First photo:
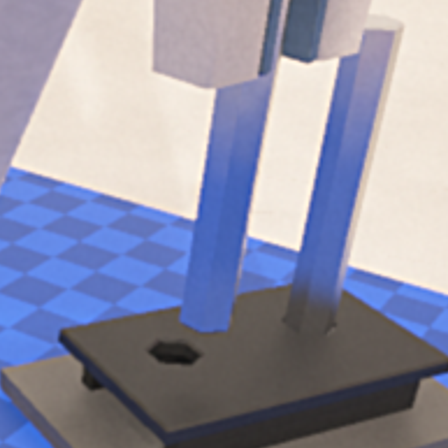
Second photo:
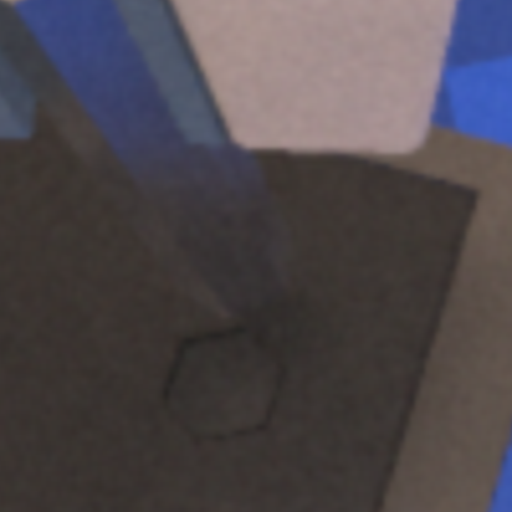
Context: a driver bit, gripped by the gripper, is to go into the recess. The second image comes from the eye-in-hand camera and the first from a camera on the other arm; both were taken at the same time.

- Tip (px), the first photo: (205, 322)
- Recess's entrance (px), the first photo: (174, 351)
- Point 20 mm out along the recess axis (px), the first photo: (193, 221)
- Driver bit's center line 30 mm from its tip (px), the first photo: (243, 103)
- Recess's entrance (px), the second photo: (221, 380)
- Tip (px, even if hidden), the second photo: (237, 263)
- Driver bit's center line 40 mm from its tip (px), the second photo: (98, 35)
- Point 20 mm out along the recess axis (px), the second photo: (167, 311)
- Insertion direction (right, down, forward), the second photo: [-0.11, 0.28, 0.95]
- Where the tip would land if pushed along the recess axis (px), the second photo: (253, 292)
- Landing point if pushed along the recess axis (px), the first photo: (197, 371)
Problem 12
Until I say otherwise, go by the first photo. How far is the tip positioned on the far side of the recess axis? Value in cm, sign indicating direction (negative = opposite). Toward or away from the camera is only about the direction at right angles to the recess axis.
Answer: -0.51
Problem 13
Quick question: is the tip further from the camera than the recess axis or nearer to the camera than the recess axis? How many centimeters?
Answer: Nearer, 0.51 cm
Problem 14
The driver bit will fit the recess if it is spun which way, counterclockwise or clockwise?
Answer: clockwise
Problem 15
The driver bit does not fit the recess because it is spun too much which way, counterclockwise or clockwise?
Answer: counterclockwise
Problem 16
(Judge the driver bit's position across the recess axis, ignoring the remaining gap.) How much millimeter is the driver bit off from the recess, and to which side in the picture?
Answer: 3.7 mm to the right
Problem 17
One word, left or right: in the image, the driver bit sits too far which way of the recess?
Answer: right
